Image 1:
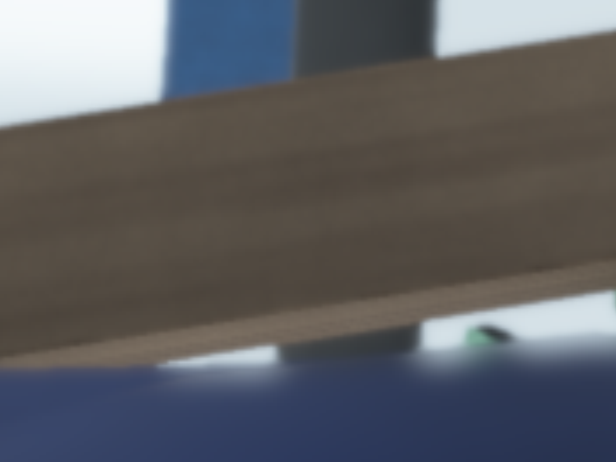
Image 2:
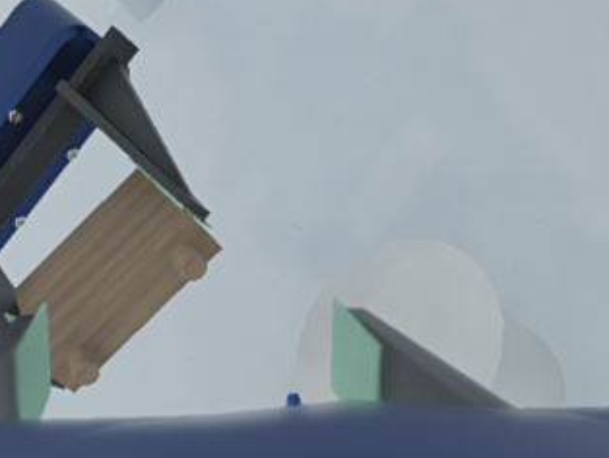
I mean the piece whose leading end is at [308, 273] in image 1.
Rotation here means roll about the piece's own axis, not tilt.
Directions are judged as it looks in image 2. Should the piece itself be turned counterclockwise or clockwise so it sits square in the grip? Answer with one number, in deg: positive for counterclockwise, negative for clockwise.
8

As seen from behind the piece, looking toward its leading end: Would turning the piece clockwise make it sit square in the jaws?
yes

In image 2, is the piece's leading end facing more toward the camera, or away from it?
toward
